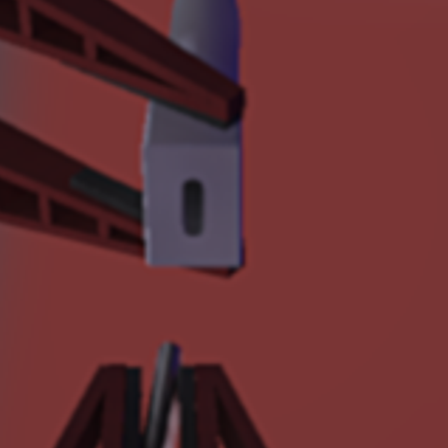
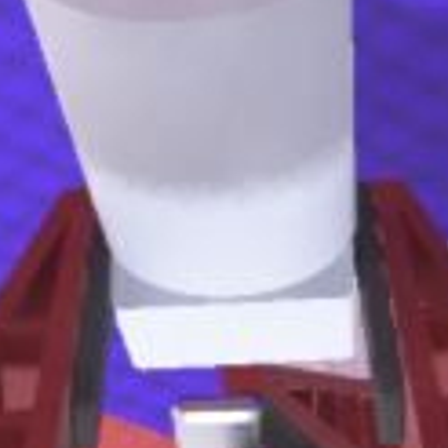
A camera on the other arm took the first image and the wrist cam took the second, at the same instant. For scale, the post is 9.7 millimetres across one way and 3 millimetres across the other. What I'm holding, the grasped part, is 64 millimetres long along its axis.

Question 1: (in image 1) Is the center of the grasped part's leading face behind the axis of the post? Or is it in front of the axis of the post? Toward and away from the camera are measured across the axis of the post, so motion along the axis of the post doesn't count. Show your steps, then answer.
Image 1: leading end at [193, 208], post at [171, 367]
Image 2: leading end at [242, 291], post at [216, 406]
Let g be the gap along the axis, d the offset away from image 1's camera, and s the offset to the right in image 1
s ≈ -0.9 mm
In image 1 it looks 22.9 mm out along the axis: 0.68 g - 0.73 d = 22.9
In image 2 it looks 3.2 mm across the axis (right is positive): -0.99 d - 0.11 s = 3.2
Solving: g = 30.3 mm, d = -3.1 mm
So: In front
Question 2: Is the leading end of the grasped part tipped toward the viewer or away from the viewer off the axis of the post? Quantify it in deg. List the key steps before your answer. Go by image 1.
Leading end at [193, 208]
50 mm back along its center line: [203, 57]
If it were straight, that would be at [222, 44]
The difference has a component of 15.6 px away from the viewer
At about 4.99 px/mm, that's 15.6 / 4.99 = 3.1 mm
Its rear end leans asin(3.1 / 50) = 4° that way, so its leading end points toward the viewer
So: Toward, 4 degrees
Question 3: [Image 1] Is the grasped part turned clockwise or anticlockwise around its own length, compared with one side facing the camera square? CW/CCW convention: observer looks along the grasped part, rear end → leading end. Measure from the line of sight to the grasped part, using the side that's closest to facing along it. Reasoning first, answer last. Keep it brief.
Across its leading end, its midline runs from [144, 208] to [242, 208]
Square to the camera, that would run from [144, 204] to [241, 211]
So it's rolled about 4° clockwise
So: Clockwise
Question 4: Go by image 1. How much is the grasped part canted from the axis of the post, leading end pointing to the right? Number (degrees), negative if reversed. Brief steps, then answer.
Leading end at [193, 208]
50 mm back along its center line: [203, 57]
If it were straight, that would be at [222, 44]
The difference has a component of 16.3 px to the left
At about 5.67 px/mm, that's 16.3 / 5.67 = 2.9 mm
Its rear end leans asin(2.9 / 50) = 3° that way, so its leading end points to the right
So: 3
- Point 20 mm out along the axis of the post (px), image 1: [188, 270]
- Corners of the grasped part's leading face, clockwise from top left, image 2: [133, 227], [347, 215], [357, 358], [132, 370]
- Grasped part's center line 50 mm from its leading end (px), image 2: [197, 37]
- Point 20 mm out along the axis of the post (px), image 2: [211, 332]
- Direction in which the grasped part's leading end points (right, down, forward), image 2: [0.05, 0.55, 0.84]
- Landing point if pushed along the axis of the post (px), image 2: [245, 408]
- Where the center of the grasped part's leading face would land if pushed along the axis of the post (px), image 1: [168, 347]
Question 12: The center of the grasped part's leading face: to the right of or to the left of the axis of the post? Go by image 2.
Right
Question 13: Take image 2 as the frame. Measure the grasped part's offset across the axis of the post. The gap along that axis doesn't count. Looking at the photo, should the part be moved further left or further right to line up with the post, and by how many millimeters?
Further left, 3.2 mm
